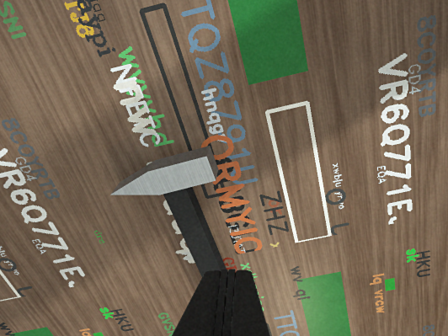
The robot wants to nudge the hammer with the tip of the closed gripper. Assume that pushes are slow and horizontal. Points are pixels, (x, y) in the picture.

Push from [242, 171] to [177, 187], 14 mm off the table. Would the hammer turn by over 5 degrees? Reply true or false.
false
